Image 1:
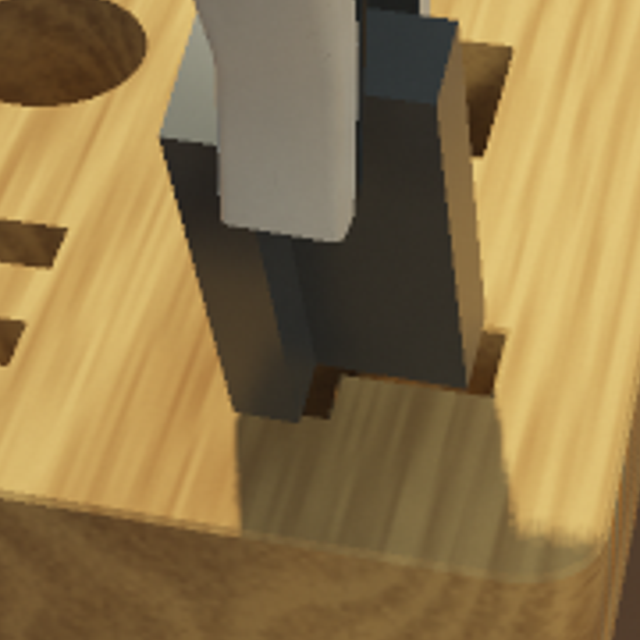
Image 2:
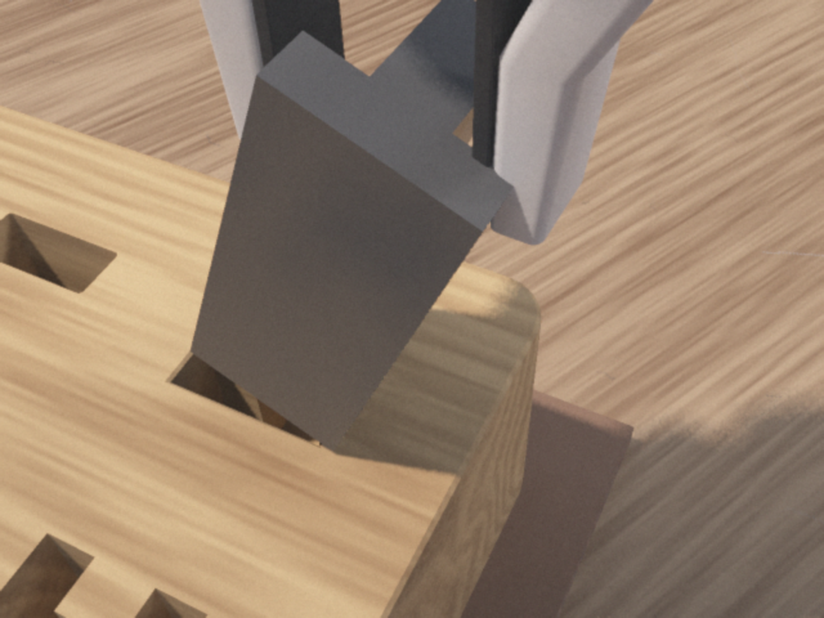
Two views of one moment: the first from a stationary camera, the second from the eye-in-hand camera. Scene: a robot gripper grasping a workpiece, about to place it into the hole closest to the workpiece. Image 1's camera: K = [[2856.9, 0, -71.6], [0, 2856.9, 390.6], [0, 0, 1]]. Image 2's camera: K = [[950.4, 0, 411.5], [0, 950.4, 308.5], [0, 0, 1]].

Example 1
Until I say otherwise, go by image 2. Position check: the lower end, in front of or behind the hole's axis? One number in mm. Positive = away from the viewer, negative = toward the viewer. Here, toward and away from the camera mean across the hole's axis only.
-4.3
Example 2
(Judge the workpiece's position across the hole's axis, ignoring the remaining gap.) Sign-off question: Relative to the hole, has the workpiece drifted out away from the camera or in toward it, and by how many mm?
In toward the camera, 4.3 mm
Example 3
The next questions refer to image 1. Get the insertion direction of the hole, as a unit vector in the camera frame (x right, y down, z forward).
[0.08, 0.74, 0.66]
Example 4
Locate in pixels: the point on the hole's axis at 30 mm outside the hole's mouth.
(391, 150)
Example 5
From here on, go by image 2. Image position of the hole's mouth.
(288, 347)
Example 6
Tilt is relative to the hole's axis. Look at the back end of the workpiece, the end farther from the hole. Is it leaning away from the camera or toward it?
Toward it
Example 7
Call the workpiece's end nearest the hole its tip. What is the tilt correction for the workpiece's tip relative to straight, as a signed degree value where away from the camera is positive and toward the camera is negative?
-16°
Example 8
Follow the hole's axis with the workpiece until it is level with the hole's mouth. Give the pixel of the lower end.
(313, 363)
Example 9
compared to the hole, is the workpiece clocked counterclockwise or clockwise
clockwise
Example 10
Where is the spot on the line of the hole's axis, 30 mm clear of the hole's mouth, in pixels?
(262, 217)
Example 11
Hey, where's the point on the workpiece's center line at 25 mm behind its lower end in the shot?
(346, 261)
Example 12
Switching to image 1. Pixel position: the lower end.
(367, 334)
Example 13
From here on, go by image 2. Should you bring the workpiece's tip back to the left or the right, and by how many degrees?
The right, 16°
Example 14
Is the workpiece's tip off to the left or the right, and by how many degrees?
The left, 16°
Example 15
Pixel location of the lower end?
(309, 340)
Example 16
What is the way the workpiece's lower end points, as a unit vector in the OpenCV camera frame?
[-0.30, 0.46, 0.84]
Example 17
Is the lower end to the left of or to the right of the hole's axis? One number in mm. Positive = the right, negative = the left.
3.5
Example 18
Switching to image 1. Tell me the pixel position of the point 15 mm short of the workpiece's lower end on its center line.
(357, 273)
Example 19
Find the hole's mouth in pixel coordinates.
(383, 345)
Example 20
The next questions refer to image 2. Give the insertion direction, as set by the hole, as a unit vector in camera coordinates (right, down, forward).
[0.03, 0.65, 0.76]
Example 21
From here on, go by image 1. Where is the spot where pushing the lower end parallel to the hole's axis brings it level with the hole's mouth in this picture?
(365, 372)
